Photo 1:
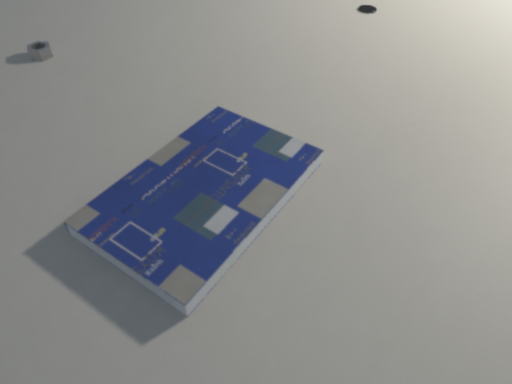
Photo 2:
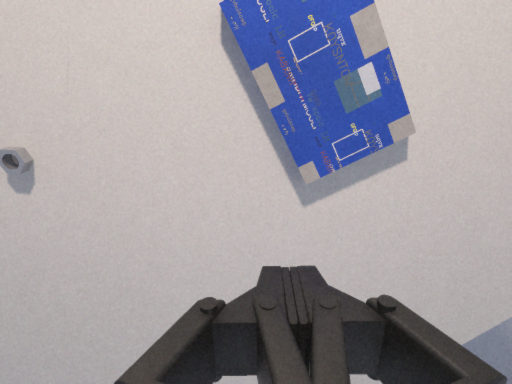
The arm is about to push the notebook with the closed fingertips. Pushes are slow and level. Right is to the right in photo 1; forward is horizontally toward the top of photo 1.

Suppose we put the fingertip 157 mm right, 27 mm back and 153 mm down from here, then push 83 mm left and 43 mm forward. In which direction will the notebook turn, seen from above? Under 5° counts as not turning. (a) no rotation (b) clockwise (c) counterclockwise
c
